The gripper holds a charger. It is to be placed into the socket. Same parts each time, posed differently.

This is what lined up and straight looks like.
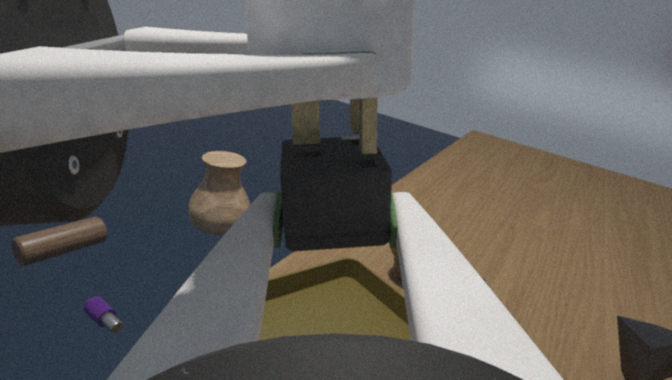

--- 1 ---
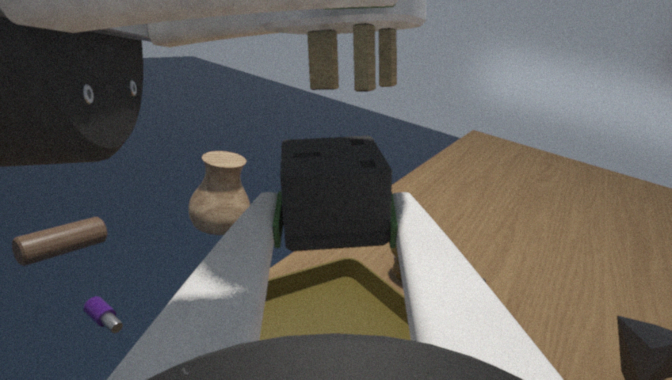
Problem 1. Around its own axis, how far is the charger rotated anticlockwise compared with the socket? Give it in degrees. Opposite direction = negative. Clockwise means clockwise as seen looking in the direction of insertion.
-28

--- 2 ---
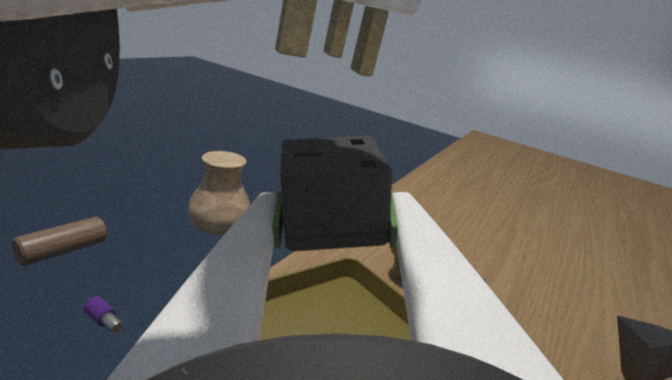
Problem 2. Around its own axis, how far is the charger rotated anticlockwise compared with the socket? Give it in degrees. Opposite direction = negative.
17

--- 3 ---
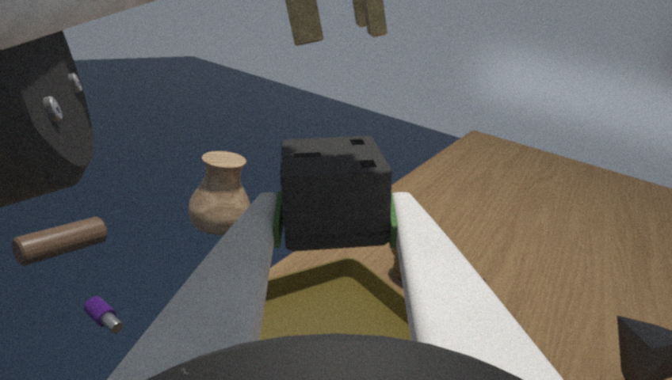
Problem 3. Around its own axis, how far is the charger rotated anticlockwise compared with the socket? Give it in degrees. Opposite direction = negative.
0

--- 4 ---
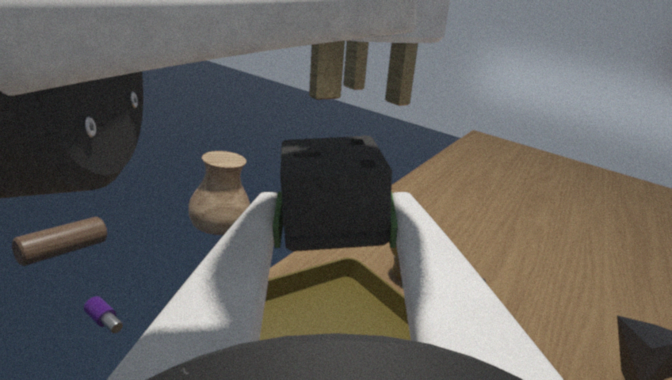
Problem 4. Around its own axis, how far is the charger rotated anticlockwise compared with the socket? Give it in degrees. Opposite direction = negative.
26
